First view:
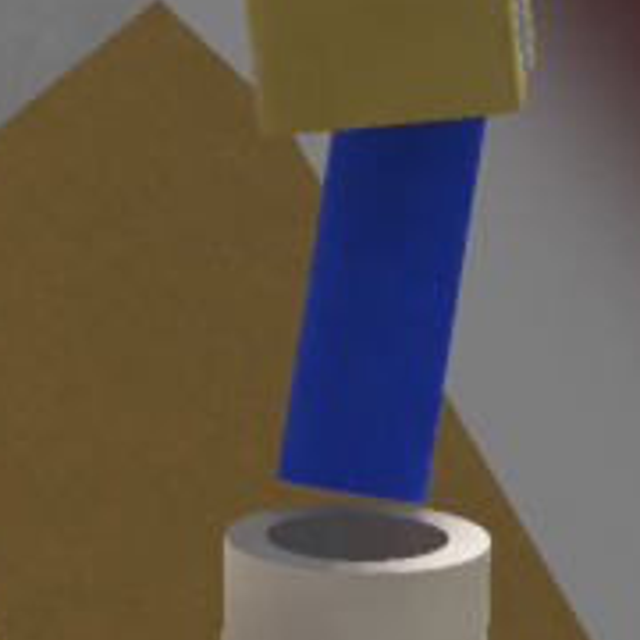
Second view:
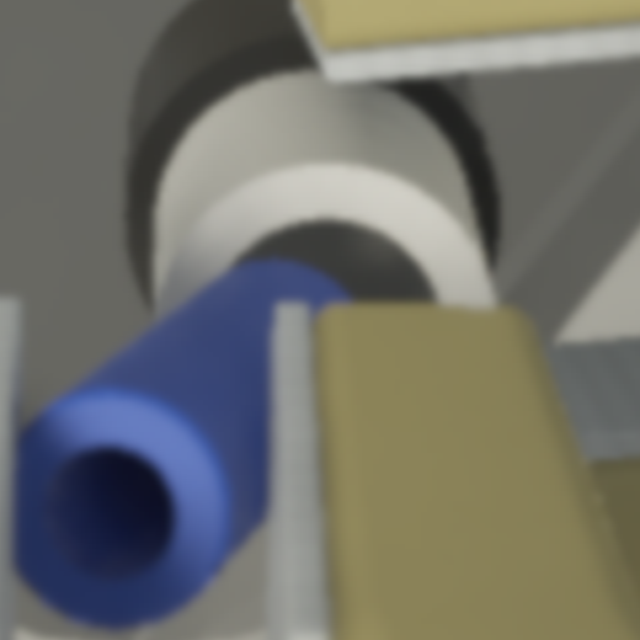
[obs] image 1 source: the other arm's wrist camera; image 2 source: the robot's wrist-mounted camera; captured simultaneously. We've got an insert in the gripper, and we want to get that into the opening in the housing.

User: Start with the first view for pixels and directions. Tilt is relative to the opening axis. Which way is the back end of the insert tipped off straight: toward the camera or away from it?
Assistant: The back end is tipped away from the camera.

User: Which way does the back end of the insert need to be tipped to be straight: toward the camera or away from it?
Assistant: The back end needs to be tipped toward the camera.

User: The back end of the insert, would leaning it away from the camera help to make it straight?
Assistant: No

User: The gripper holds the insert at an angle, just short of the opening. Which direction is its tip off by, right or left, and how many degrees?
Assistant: Left, 8 degrees

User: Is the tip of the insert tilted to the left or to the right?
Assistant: The tip is tilted to the left.

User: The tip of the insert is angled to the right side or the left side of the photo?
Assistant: It is angled to the left side.

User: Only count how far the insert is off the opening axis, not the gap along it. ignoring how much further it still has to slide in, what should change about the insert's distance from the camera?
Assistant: make it closer

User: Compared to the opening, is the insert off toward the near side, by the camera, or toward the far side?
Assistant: Toward the far side, 2.2 mm.
